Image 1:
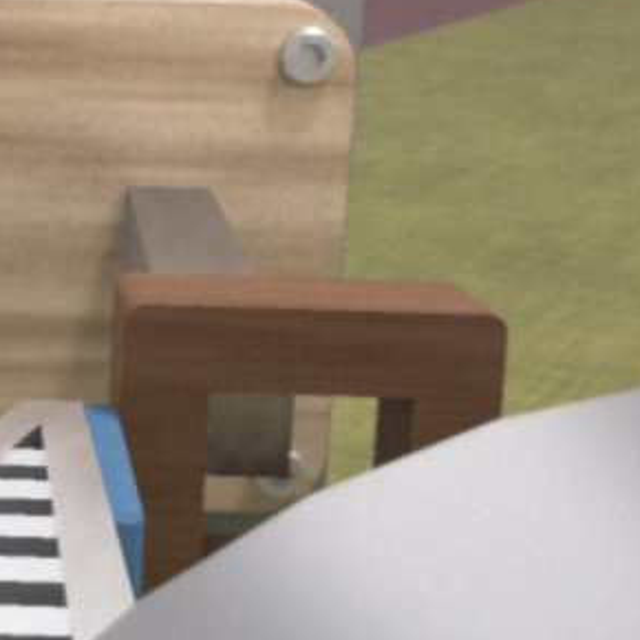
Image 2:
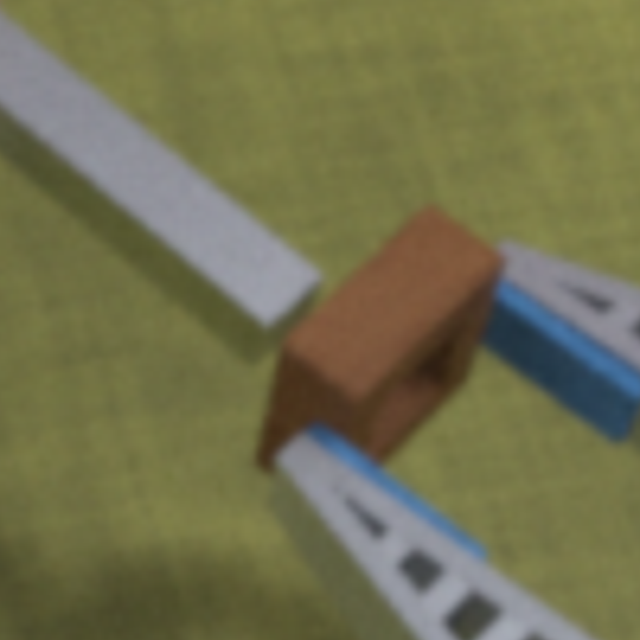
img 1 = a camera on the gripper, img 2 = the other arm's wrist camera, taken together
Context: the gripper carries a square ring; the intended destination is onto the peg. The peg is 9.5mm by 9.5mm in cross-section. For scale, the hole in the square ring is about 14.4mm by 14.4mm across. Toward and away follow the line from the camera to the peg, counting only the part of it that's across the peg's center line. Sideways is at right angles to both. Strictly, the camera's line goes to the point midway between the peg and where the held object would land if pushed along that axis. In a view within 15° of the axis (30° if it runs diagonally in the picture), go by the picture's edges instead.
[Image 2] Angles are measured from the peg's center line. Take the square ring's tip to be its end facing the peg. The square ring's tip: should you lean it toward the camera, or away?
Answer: toward
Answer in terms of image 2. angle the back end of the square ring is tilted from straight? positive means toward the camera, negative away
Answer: +3°
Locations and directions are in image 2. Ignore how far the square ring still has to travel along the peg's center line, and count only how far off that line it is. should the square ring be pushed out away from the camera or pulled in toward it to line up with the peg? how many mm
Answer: pulled in toward the camera, 1.6 mm
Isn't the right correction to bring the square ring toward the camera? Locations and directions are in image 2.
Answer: Yes
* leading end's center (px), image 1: [280, 446]
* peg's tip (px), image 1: [232, 420]
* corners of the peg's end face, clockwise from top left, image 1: [176, 361], [297, 365], [288, 478], [169, 474]
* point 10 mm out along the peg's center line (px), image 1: [249, 467]
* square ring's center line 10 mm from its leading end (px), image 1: [303, 489]
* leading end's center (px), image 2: [339, 335]
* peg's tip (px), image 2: [288, 322]
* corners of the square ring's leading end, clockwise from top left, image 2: [278, 342], [432, 197], [394, 329], [250, 467]
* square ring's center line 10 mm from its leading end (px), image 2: [408, 386]
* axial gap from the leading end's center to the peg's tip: 5.2 mm
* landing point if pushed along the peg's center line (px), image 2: [305, 307]
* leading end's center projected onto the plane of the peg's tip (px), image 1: [270, 422]
